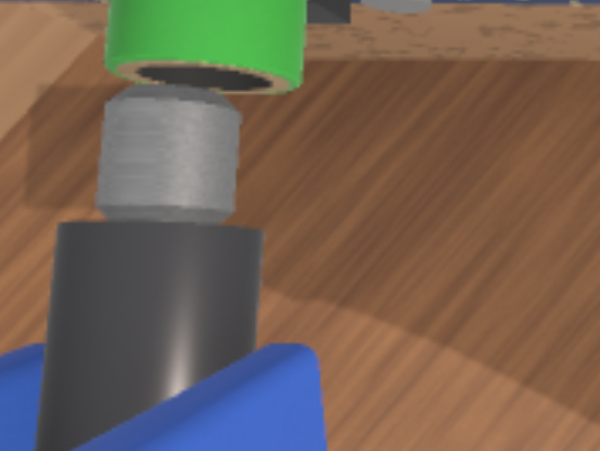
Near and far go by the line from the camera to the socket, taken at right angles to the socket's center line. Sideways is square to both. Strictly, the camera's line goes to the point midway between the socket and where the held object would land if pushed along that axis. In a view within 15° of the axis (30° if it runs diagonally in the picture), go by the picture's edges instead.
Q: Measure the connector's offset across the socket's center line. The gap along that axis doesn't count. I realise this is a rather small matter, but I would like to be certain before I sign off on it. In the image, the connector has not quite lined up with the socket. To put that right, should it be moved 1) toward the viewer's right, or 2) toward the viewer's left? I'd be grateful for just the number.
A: 1
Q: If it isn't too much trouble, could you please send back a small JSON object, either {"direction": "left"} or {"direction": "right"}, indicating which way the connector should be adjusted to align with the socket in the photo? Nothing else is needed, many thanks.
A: {"direction": "right"}
